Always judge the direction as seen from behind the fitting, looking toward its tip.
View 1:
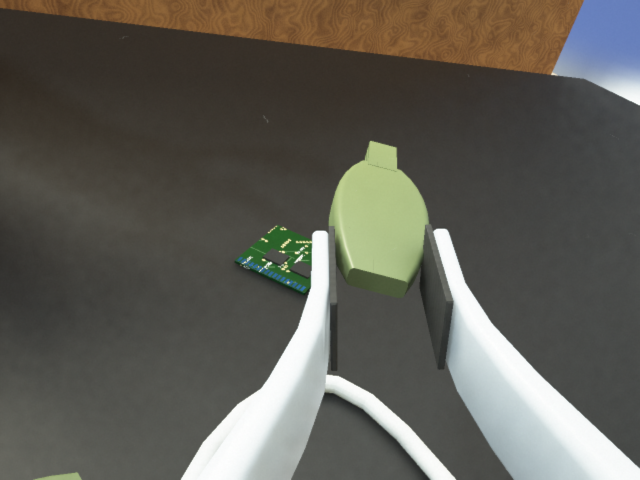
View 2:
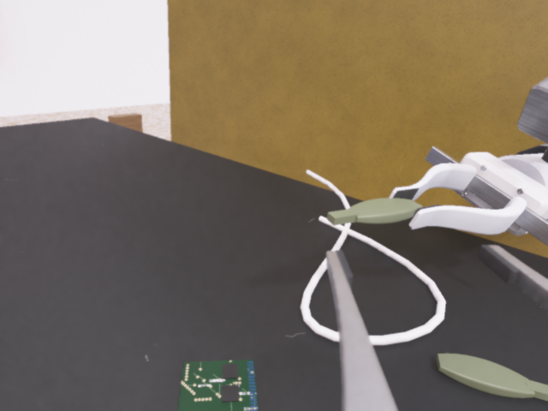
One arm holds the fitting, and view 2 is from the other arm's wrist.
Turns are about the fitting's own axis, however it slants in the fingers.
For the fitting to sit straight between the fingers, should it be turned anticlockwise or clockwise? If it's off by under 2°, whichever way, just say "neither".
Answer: Anticlockwise
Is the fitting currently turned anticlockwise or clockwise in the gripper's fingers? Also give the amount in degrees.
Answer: Clockwise, 15°
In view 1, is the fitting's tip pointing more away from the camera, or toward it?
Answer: Away
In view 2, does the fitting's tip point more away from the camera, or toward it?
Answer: Toward
